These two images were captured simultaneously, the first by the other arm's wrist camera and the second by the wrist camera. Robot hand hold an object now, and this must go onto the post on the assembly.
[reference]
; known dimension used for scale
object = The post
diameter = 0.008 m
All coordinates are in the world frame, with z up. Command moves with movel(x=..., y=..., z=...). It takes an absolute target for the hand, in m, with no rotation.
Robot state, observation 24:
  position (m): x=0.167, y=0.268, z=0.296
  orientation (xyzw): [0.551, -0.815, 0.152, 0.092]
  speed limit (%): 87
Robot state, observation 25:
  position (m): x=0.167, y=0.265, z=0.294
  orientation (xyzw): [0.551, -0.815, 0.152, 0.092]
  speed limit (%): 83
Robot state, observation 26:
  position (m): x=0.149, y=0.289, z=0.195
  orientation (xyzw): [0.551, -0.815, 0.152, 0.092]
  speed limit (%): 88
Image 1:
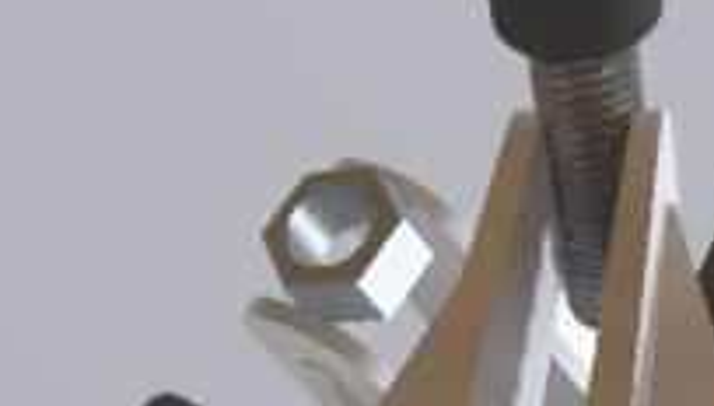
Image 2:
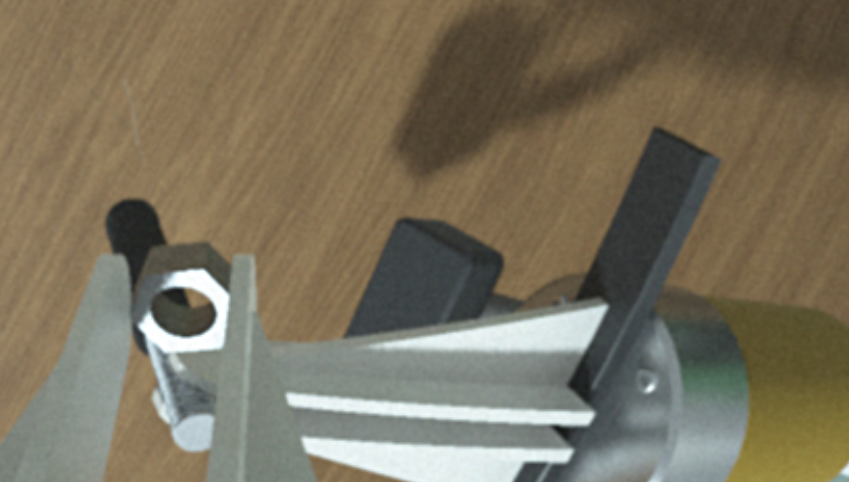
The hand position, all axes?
x=0.149, y=0.289, z=0.195

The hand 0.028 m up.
movel(x=0.149, y=0.289, z=0.223)
